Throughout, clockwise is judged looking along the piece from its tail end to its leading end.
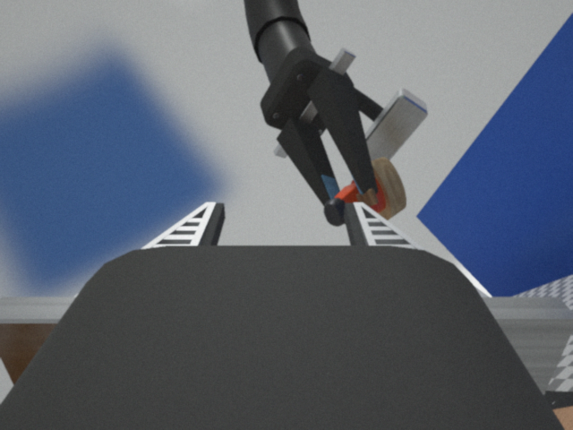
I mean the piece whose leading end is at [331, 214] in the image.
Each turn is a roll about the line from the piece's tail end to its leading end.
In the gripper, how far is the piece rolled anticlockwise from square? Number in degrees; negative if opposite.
+24

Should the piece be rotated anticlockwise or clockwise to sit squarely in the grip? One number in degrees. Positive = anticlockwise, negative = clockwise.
-24
